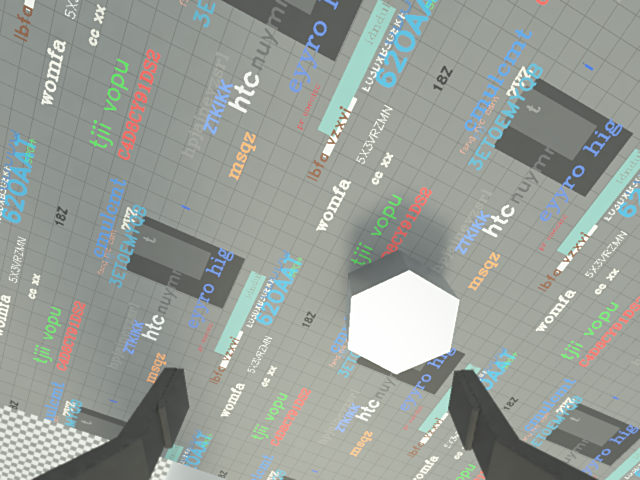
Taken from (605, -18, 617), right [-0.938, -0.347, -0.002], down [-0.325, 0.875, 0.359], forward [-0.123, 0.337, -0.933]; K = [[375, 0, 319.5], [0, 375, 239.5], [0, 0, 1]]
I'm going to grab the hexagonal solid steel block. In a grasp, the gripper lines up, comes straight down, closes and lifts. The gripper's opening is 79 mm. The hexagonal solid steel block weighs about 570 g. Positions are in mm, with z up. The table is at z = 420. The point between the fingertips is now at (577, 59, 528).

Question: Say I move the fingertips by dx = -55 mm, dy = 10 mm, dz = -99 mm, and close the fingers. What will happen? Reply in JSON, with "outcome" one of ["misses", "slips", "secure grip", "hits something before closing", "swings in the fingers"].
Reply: {"outcome": "secure grip"}
